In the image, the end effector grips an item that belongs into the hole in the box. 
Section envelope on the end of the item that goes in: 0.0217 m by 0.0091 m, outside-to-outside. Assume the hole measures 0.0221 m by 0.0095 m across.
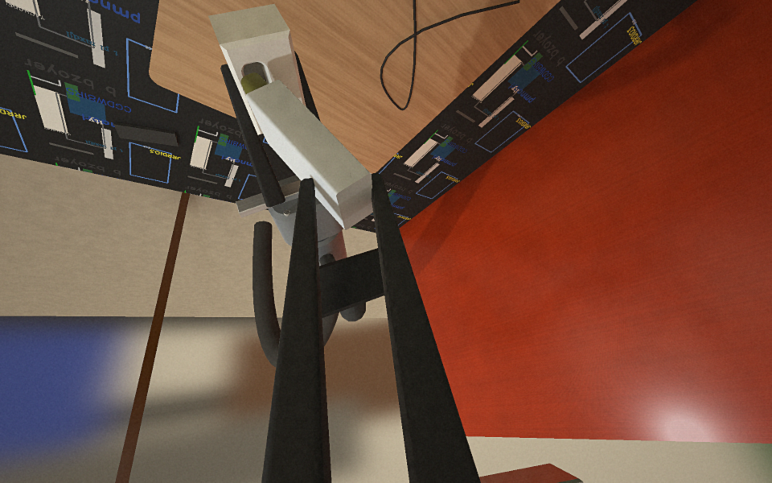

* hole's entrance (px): (260, 87)
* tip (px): (257, 96)
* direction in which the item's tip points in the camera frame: [-0.62, -0.67, 0.41]
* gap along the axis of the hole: 5.4 mm
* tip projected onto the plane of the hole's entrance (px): (254, 89)
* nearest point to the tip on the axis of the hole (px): (263, 94)
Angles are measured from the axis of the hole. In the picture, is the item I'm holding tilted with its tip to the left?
Yes
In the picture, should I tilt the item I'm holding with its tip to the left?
No
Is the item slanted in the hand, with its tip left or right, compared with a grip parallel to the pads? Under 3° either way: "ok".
left
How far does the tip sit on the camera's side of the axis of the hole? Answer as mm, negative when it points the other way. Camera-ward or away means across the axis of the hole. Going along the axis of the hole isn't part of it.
0.1
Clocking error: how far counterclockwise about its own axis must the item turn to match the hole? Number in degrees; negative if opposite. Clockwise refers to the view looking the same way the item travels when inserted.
-2.7
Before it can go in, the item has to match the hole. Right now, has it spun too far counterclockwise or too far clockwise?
counterclockwise
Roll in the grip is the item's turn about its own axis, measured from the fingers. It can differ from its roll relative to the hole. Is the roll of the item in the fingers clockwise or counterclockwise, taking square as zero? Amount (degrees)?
counterclockwise, 5.0°
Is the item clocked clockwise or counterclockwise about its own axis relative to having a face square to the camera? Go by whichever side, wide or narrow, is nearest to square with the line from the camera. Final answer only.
clockwise
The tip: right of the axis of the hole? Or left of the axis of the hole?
left
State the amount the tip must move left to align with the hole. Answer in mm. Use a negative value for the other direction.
-3.0
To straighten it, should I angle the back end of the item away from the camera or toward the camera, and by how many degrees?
Away from the camera, 3.3 degrees
